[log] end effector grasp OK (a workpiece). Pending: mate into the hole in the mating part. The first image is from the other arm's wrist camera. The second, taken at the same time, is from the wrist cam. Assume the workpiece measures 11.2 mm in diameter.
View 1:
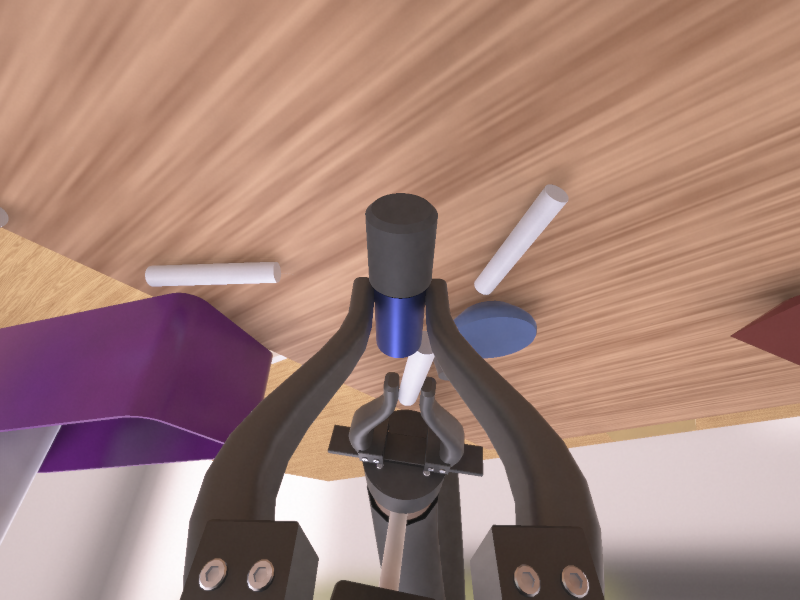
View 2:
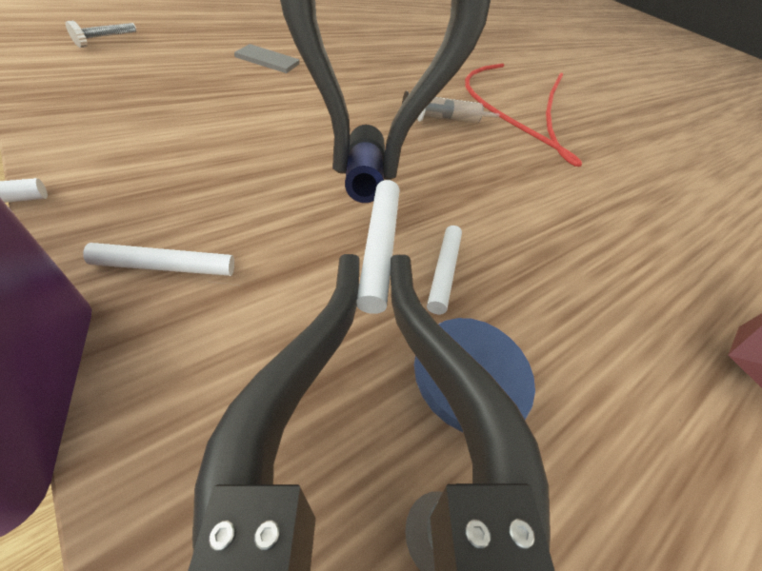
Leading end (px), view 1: [425, 342]
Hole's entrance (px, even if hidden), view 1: [398, 339]
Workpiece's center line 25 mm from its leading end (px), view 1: [417, 366]
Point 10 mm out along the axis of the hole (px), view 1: [398, 354]
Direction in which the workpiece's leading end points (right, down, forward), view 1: [0.10, -0.55, -0.83]
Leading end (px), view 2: [387, 190]
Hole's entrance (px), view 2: [364, 185]
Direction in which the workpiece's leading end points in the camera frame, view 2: [0.10, -0.78, 0.62]
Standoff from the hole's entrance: 2 mm
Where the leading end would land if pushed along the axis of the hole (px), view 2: [387, 188]
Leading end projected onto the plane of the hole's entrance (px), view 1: [426, 339]
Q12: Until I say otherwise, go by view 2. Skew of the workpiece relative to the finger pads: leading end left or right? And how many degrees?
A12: 6° right
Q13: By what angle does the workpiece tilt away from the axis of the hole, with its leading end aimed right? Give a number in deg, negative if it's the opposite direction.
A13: 7
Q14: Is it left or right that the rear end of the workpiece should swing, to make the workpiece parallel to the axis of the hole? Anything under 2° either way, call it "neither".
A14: Right
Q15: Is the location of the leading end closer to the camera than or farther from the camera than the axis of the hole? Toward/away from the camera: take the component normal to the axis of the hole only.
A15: Farther
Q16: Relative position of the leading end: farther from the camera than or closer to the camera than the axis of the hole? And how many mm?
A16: 2 mm farther
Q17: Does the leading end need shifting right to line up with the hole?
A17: No
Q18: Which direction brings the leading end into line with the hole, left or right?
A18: Left
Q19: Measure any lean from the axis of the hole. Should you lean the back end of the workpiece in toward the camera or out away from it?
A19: toward
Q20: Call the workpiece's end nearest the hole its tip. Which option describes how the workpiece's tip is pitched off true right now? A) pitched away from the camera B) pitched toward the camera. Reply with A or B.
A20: B
